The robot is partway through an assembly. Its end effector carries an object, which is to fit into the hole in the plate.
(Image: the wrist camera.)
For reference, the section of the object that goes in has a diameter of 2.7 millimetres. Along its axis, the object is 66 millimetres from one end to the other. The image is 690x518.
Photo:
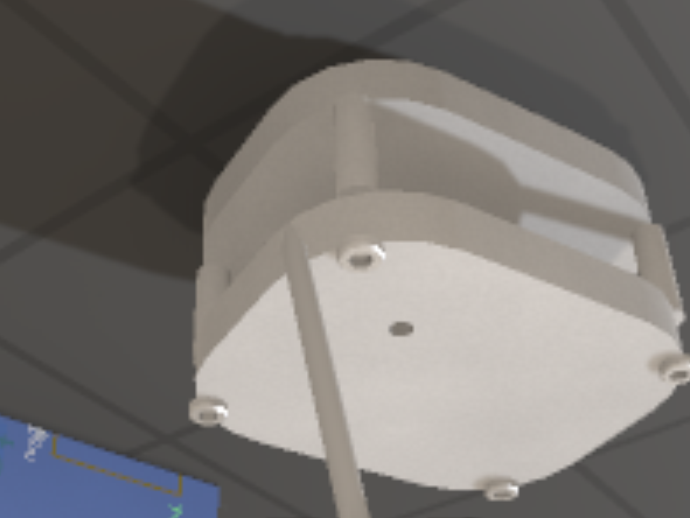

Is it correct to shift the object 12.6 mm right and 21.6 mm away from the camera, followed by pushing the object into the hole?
Not yet. Swing the object's back end 9° left and 6° away from the camera, pivoting on its leading end. Then make that move, and slide it straight in.
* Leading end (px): [287, 223]
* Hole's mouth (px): [401, 329]
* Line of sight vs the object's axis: 44°
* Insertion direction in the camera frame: [0.00, -0.81, 0.58]
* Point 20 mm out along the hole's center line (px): [410, 472]
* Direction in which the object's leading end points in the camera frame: [-0.15, -0.73, 0.67]

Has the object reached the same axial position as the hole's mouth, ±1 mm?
Yes
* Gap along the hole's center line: 0.2 mm
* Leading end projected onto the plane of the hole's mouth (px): [287, 221]
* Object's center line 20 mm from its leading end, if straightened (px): [288, 378]
